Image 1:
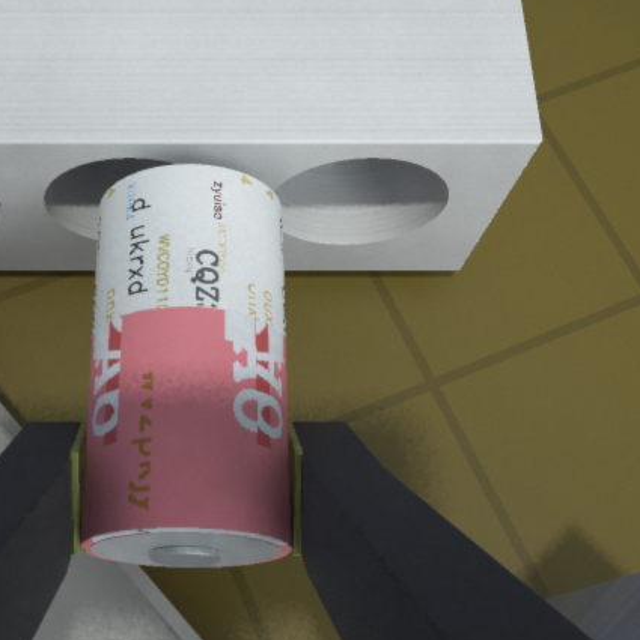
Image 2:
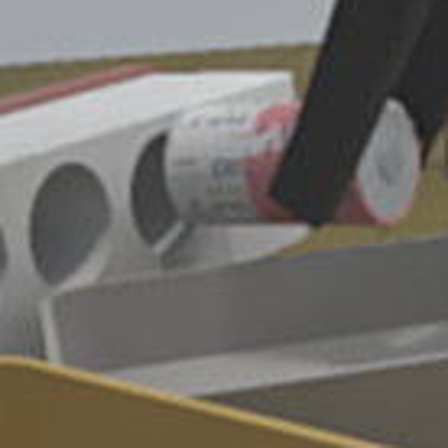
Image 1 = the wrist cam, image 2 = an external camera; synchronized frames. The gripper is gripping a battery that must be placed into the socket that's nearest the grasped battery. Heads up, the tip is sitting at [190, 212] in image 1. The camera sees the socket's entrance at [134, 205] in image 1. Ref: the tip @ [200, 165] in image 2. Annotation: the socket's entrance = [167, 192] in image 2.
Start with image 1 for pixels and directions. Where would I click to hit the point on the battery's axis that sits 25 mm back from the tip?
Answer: [188, 339]

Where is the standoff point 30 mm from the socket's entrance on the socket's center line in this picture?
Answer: [130, 355]

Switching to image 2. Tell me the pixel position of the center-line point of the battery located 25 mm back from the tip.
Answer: [274, 164]

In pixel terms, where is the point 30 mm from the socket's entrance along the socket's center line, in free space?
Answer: [258, 194]

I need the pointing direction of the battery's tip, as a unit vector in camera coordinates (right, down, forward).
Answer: [-0.87, 0.04, 0.48]

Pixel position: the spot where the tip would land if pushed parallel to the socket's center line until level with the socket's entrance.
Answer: [187, 165]

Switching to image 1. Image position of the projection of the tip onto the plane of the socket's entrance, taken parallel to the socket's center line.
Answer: [190, 191]

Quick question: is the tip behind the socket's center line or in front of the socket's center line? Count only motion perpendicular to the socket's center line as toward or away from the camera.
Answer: in front

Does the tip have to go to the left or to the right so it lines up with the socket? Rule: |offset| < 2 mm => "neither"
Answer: left

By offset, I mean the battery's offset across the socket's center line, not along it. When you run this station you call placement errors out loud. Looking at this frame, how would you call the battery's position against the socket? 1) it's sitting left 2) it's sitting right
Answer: 2

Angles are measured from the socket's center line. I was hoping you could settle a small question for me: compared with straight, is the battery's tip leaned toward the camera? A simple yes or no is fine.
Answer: No

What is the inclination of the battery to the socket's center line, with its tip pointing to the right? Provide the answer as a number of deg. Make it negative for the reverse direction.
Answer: 1
